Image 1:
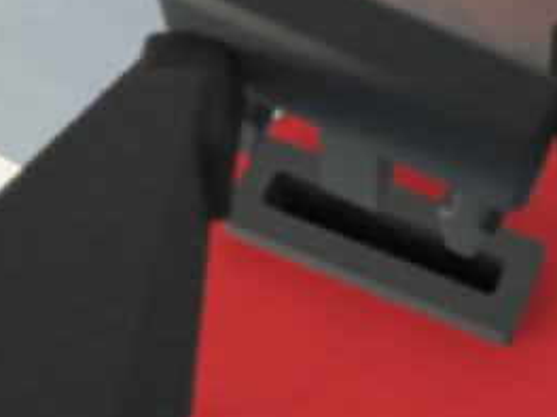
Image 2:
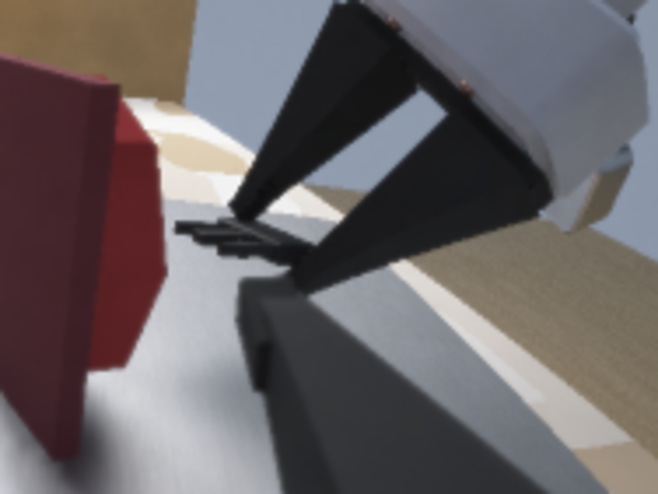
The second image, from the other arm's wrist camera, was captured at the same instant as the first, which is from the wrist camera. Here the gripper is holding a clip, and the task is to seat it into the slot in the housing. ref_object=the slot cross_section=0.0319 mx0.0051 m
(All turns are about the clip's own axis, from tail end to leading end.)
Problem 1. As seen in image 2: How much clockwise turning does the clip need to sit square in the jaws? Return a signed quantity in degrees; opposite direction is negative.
27
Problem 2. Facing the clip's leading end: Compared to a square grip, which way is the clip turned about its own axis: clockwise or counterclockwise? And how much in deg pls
Counterclockwise, 27 degrees
